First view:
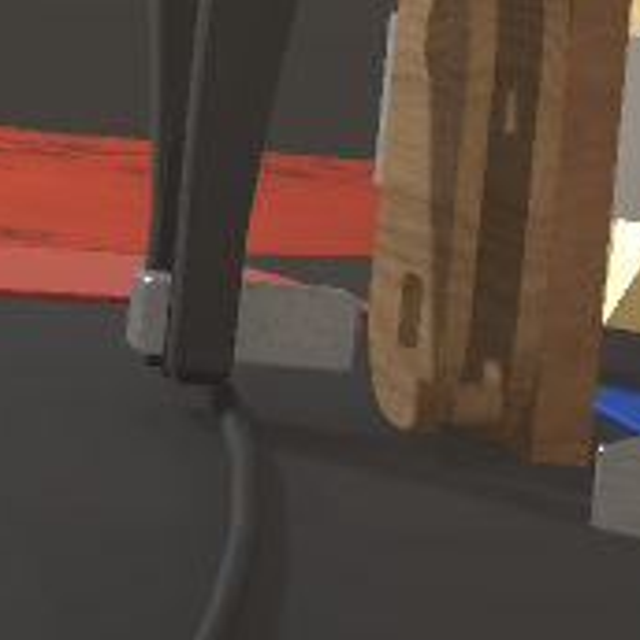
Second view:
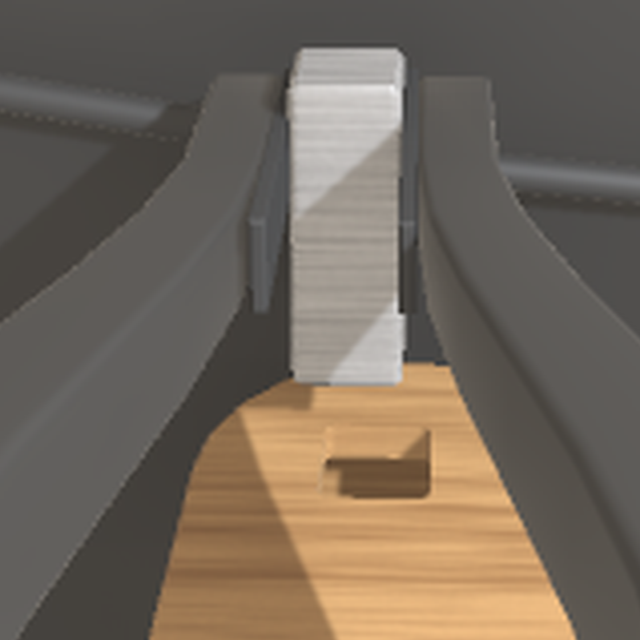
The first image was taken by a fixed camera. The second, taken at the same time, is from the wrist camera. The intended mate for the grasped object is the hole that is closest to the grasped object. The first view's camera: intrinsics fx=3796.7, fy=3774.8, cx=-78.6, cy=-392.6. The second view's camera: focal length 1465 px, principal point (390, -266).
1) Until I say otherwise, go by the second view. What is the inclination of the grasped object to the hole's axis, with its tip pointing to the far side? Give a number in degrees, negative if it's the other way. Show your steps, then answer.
Tip at (350, 357)
20 mm back along its center line: (348, 146)
If it were straight, that would be at (348, 147)
The difference has a component of 0.1 px to the far side
At about 5.09 px/mm, that's 0.1 / 5.09 = 0.0 mm
Its rear end leans asin(0.0 / 20) = 0° that way
So: 0

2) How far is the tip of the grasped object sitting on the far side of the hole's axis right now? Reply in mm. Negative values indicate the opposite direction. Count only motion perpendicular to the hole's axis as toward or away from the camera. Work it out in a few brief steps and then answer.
The second view: tip at (350, 357), hole at (375, 460)
The first view: tip at (349, 330), hole at (410, 312)
Let g be the gap along the axis, d the offset away from the second view's camera, and s the offset to the right in the second view
s ≈ -2.2 mm
In the second view it looks 8.3 mm out along the axis: 0.81 g + 0.59 d + 0.01 s = 8.3
In the first view it looks 3.0 mm across the axis (down is positive): 1.0 d - 0.05 s = 3.0
Solving: g = 8.2 mm, d = 2.9 mm
So: 2.9

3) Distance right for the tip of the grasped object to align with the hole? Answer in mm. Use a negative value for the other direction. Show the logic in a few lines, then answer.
Tip at (350, 357), hole at (375, 460)
Gap along the axis ≈ 8.1 mm
Pushed straight in, it lands at (350, 440)
Its miss has a component of 24.4 px left
Scale that way ≈ 11.23 px/mm
Offset = 24.4 / 11.23 = 2.2 mm
So: 2.2
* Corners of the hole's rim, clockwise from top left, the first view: (404, 269), (423, 278), (416, 356), (396, 345)
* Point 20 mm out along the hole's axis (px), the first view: (255, 298)
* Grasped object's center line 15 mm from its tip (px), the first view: (232, 320)
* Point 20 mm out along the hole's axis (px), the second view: (374, 250)
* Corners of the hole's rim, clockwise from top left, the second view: (324, 425), (431, 427), (430, 499), (315, 497)
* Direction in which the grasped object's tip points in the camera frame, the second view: [0.00, 0.99, 0.16]
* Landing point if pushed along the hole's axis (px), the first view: (412, 336)
